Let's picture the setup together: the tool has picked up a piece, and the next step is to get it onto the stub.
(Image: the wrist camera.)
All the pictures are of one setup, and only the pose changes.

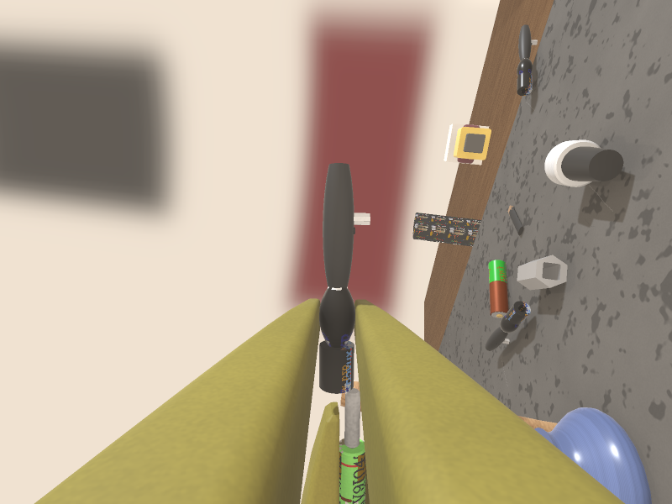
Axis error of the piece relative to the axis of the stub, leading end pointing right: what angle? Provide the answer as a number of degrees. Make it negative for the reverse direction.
0
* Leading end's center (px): [336, 386]
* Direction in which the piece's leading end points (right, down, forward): [-0.01, 1.00, 0.06]

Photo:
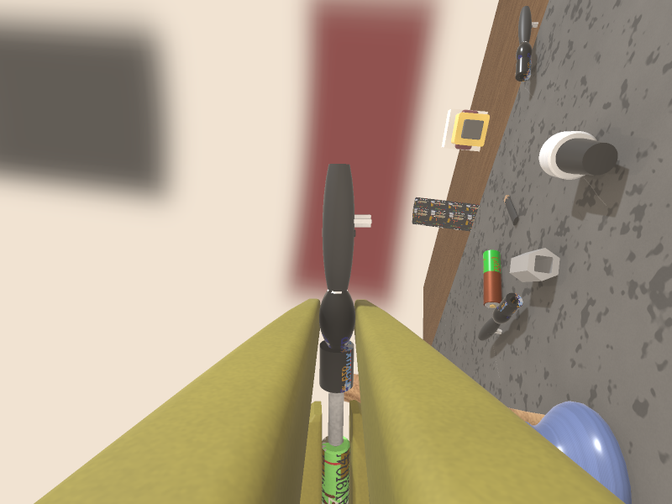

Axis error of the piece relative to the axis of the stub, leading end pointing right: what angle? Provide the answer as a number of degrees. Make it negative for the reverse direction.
0
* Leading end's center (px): [336, 384]
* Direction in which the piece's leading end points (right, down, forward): [-0.01, 0.99, 0.17]

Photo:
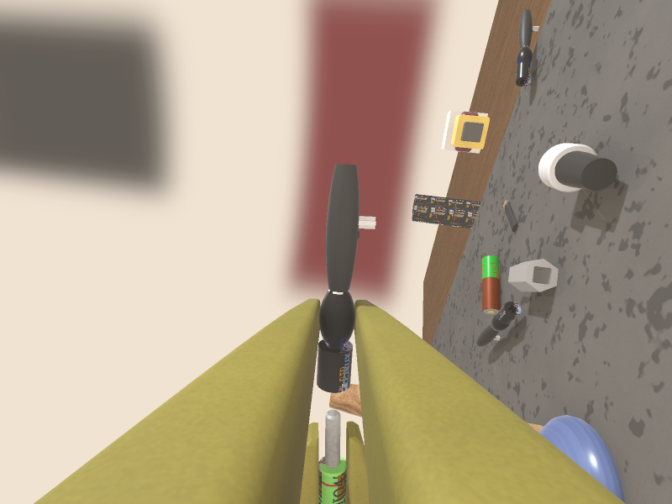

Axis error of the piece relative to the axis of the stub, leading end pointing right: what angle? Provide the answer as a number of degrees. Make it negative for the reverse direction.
-2
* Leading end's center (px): [333, 383]
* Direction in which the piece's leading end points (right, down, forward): [-0.05, 0.98, 0.19]

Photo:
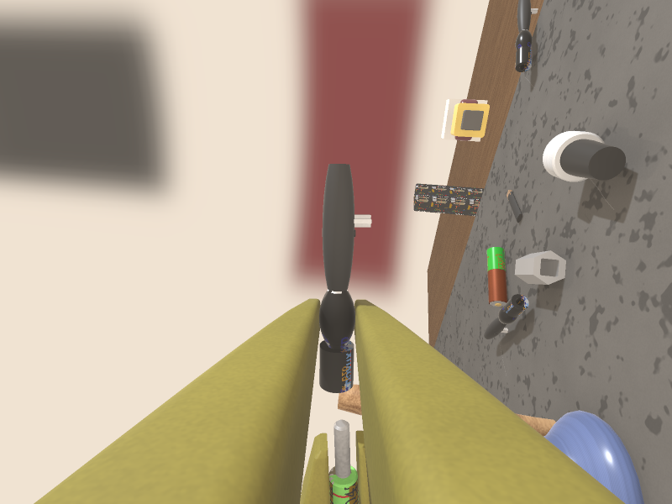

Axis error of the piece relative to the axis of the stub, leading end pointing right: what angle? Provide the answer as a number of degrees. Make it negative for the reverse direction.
-2
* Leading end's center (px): [336, 384]
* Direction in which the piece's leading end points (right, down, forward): [-0.01, 0.99, 0.17]

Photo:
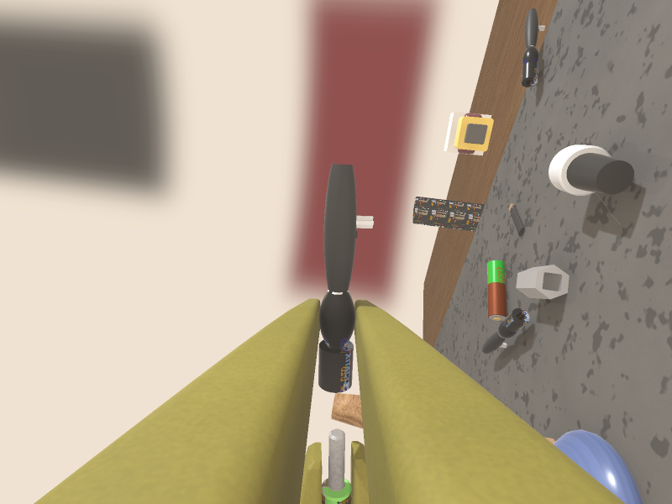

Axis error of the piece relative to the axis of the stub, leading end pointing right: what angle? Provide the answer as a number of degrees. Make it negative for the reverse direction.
-1
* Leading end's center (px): [335, 383]
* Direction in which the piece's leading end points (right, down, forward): [-0.03, 0.98, 0.19]

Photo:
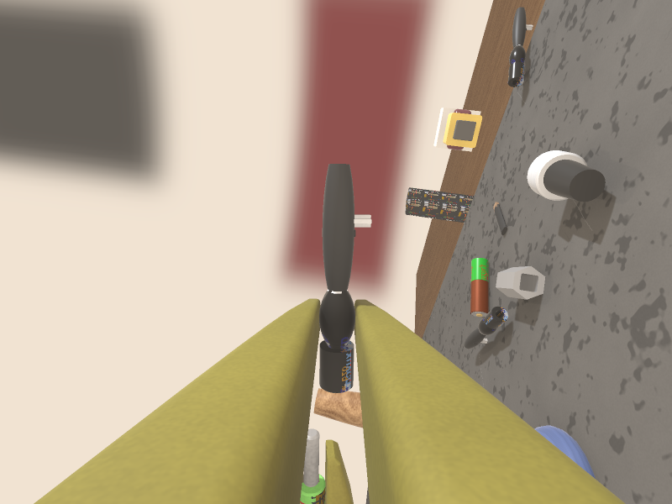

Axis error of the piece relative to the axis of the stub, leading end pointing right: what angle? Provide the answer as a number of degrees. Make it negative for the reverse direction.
1
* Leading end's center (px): [336, 384]
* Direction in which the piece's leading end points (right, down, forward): [-0.01, 0.99, 0.17]

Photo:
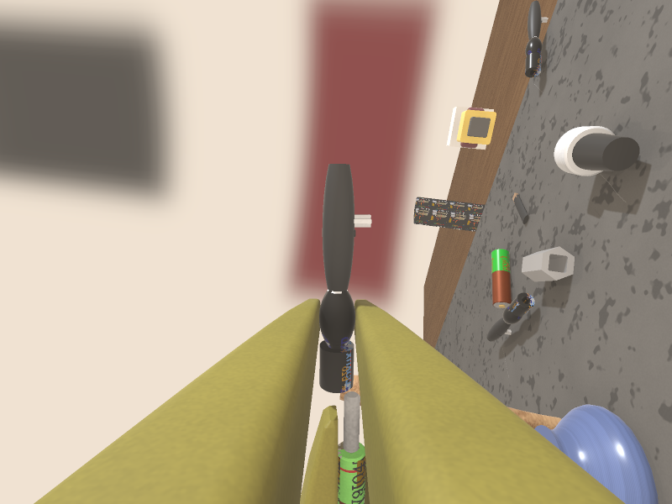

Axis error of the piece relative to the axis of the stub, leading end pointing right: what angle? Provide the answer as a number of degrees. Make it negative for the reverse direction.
0
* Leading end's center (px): [336, 384]
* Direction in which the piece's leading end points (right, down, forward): [-0.01, 0.99, 0.17]

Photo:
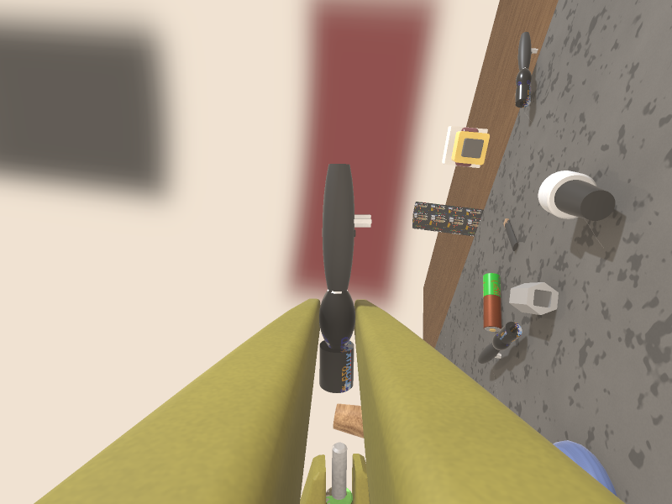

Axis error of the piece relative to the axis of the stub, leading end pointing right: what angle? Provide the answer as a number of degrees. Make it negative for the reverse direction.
0
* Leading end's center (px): [336, 384]
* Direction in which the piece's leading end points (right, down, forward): [-0.01, 0.99, 0.17]
